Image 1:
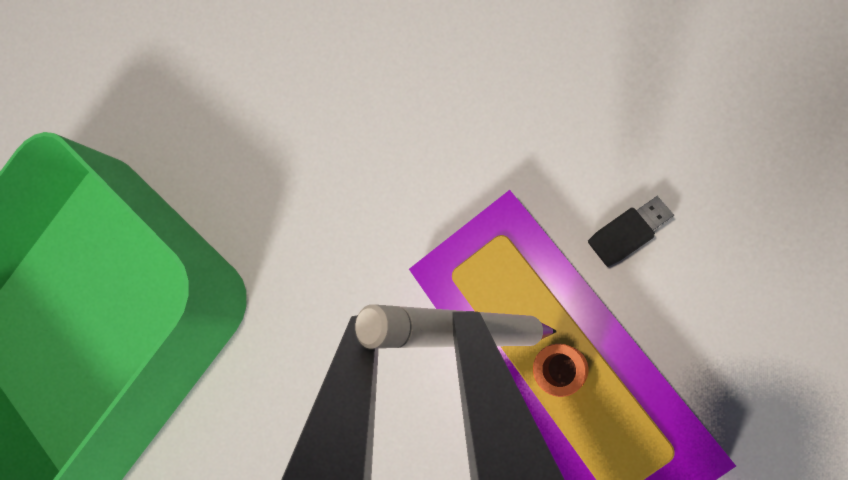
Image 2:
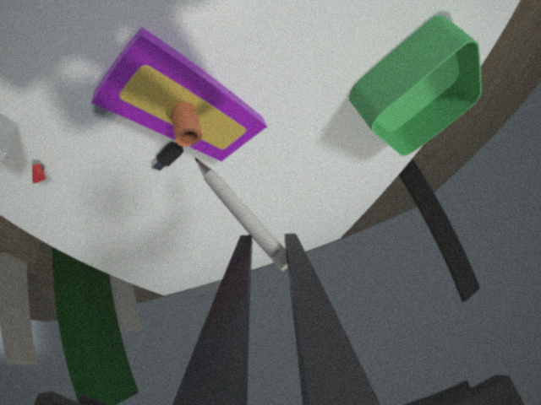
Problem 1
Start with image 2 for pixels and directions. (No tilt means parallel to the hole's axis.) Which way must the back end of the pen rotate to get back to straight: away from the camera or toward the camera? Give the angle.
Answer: Away from the camera, 3°
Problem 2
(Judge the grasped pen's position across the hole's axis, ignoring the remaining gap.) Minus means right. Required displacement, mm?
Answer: 1 mm
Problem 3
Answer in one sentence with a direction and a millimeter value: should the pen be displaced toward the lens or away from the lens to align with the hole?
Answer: It should be displaced 14 mm toward the lens.
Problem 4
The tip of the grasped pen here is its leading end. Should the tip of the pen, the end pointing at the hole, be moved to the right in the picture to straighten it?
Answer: Yes
